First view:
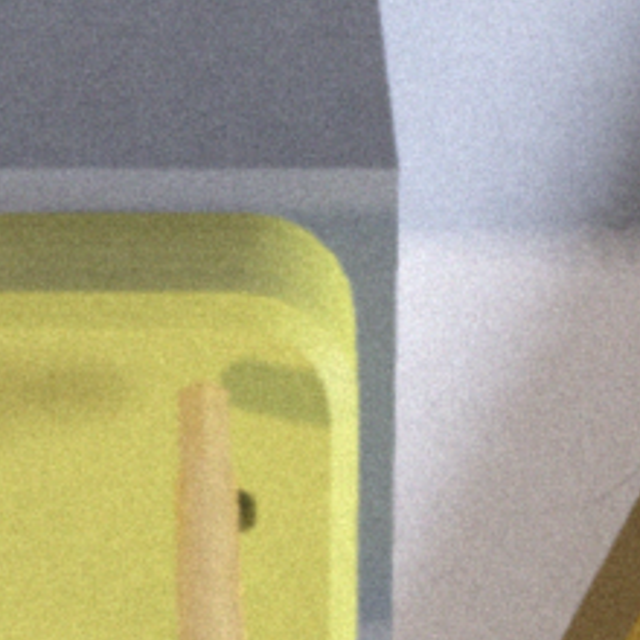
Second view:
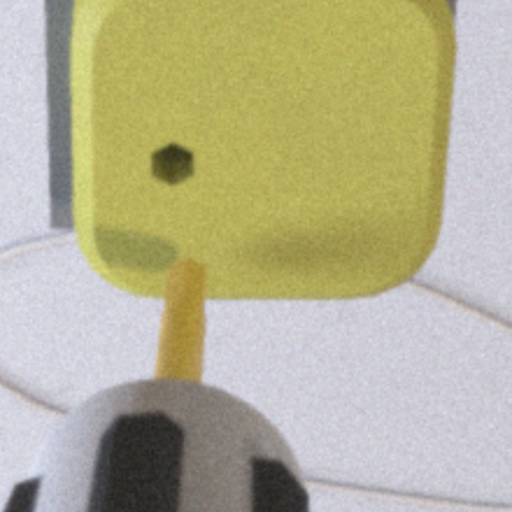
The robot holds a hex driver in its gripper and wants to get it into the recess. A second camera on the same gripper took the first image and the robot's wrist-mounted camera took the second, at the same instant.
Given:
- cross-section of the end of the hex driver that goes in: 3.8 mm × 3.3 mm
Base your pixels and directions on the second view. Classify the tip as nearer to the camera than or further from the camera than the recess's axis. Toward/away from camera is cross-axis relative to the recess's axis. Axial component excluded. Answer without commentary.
further

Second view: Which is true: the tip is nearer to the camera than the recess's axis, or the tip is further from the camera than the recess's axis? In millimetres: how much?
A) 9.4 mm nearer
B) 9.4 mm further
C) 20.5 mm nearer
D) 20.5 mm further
B

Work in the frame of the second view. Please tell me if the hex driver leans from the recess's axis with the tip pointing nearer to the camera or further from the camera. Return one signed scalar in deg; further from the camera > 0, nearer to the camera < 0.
+10

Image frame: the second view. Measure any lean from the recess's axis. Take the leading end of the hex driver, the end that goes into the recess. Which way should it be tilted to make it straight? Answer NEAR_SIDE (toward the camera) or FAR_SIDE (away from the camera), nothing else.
NEAR_SIDE

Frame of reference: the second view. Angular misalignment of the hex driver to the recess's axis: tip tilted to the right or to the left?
right
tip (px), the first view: [202, 401]
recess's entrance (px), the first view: [228, 511]
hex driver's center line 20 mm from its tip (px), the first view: [208, 575]
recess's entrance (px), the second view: [172, 164]
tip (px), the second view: [187, 275]
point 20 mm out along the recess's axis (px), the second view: [176, 282]
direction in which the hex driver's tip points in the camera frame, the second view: [0.06, -0.29, 0.96]
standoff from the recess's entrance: 3.4 mm
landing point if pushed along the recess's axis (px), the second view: [186, 255]
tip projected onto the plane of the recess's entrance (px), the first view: [205, 383]

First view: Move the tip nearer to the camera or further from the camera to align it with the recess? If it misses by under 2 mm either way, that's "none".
further

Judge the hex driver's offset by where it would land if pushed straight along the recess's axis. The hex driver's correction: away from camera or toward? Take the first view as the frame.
Away from the camera.
